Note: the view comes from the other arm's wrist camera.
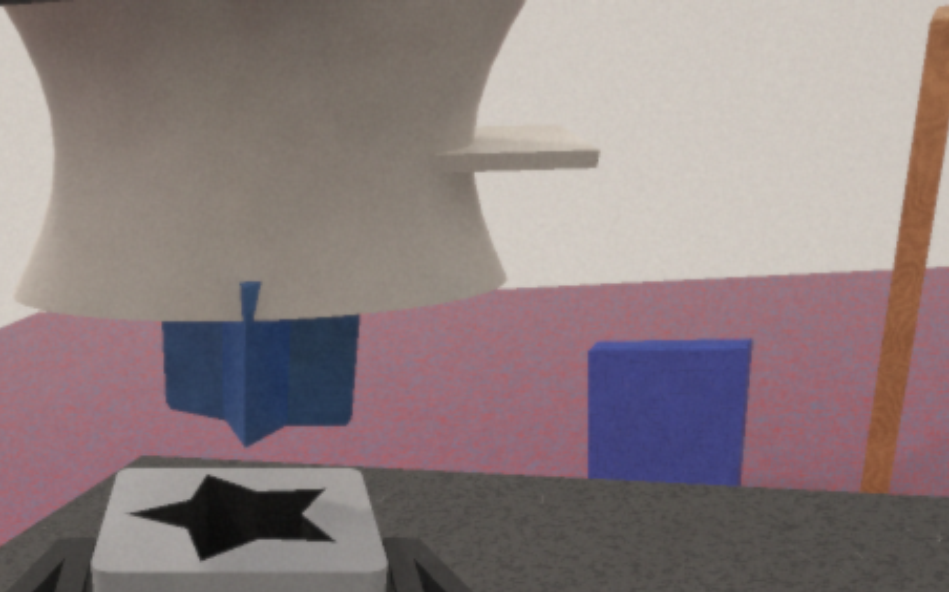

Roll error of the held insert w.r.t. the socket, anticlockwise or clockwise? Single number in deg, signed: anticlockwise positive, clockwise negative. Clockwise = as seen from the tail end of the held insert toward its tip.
7
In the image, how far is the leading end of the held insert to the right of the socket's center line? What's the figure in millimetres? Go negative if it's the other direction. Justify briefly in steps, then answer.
Tip at (262, 404), socket at (239, 513)
Gap along the axis ≈ 11.5 mm
Pushed straight in, it lands at (261, 513)
Its miss has a component of 22.0 px to the right
Scale that way ≈ 9.67 px/mm
Offset = 22.0 / 9.67 = 2.3 mm
Answer: 2.3
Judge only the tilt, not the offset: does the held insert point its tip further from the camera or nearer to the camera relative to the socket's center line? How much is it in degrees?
9° further
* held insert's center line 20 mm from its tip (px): (266, 187)
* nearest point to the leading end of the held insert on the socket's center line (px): (239, 404)
